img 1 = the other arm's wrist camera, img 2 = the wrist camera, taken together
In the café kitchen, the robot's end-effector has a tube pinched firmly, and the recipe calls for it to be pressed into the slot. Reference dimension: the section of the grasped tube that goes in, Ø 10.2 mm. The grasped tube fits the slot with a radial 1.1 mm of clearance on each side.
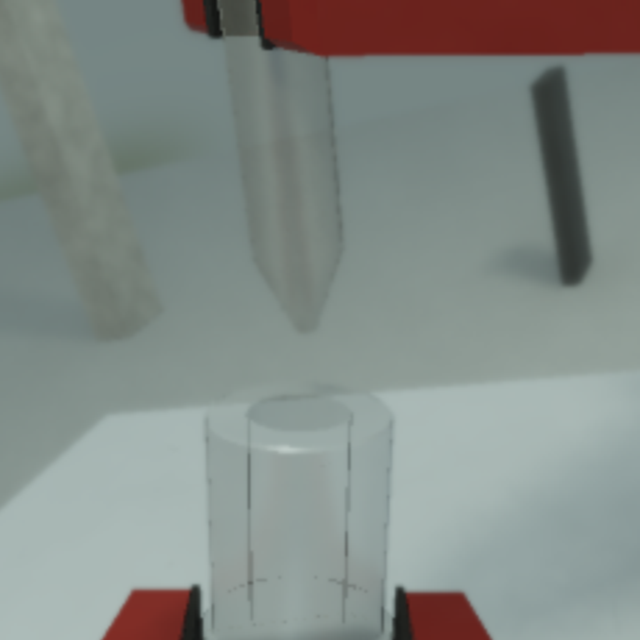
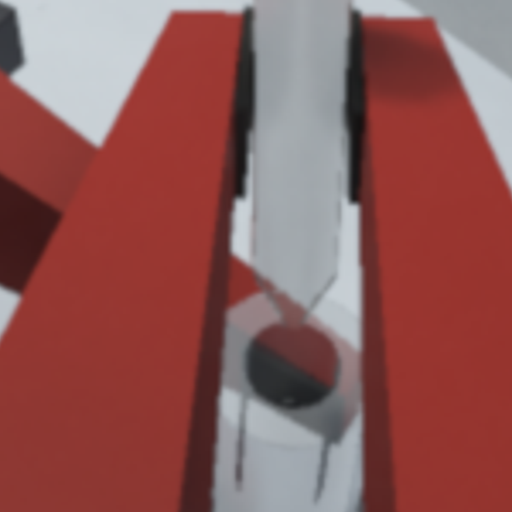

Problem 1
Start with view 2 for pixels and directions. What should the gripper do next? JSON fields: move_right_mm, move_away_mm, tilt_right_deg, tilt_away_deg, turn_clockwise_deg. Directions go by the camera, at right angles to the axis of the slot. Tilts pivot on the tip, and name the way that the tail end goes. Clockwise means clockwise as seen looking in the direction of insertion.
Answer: {"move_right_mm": 0.5, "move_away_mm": 0.6, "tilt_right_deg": 3, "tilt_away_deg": -9, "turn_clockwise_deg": 0}
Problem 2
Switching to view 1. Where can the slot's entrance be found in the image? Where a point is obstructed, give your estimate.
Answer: (299, 412)
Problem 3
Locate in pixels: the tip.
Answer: (306, 329)
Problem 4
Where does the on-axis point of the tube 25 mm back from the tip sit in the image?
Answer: (281, 99)
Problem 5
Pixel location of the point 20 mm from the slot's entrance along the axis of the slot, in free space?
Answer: (300, 241)
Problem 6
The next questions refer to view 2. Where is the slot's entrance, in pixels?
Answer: (292, 364)
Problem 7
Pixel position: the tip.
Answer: (293, 321)
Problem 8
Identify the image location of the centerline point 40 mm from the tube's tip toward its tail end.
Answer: (301, 52)
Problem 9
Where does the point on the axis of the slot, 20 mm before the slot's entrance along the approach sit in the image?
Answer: (302, 268)
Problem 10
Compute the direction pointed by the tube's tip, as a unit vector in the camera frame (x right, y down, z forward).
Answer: [-0.01, 0.86, 0.52]
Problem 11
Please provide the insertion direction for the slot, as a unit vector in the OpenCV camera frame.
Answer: [-0.04, 0.76, 0.64]
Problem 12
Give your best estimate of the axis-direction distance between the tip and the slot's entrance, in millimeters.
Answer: 10 mm
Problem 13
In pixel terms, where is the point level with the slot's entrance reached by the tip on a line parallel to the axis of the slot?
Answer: (288, 367)
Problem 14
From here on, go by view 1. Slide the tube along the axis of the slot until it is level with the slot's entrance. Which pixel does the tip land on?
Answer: (305, 412)
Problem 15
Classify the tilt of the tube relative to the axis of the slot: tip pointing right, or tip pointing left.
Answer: right
